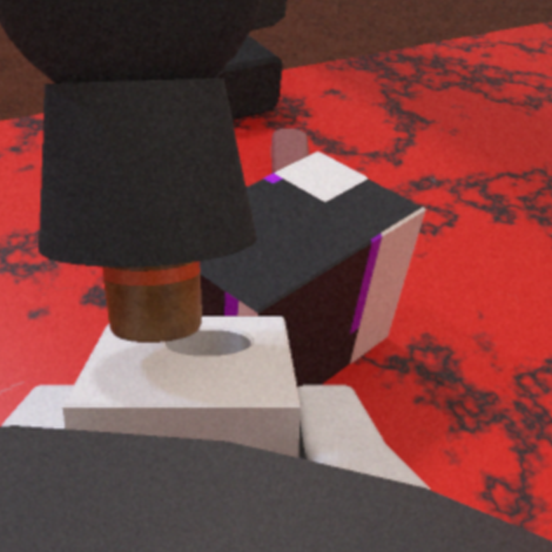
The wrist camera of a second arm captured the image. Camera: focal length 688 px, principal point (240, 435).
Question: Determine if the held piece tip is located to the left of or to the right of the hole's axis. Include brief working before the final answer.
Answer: Tip at (156, 328), hole at (208, 340)
Gap along the axis ≈ 5.3 mm
Pushed straight in, it lands at (158, 362)
Its miss has a component of 50.6 px left
Scale that way ≈ 6.44 px/mm
Offset = 50.6 / 6.44 = 7.9 mm
So: left
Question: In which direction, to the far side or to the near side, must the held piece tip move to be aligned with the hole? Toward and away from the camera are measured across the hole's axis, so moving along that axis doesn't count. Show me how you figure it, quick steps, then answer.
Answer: Tip at (156, 328), hole at (208, 340)
Gap along the axis ≈ 5.3 mm
Pushed straight in, it lands at (158, 362)
Its miss has a component of 20.7 px to the near side
Scale that way ≈ 2.2 px/mm
Offset = 20.7 / 2.2 = 9.4 mm
So: far side
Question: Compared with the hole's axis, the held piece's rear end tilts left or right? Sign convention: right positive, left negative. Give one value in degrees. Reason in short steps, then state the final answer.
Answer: Tip at (156, 328)
30 mm back along its center line: (136, 99)
If it were straight, that would be at (143, 99)
The difference has a component of 6.6 px left
At about 8.0 px/mm, that's 6.6 / 8.0 = 0.8 mm
Its rear end leans asin(0.8 / 30) = 2° that way, so its tip points right
So: -2
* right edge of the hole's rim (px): (251, 339)
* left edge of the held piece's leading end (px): (112, 330)
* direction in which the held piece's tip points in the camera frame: [0.03, 0.89, 0.46]
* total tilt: 2 degrees
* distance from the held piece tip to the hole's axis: 12.2 mm
